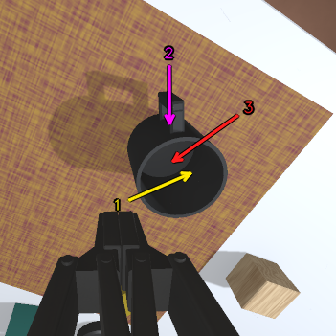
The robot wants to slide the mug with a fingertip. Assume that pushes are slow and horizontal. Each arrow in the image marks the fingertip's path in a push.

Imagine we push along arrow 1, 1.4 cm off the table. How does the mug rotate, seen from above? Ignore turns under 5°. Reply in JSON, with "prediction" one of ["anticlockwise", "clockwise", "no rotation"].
{"prediction": "anticlockwise"}
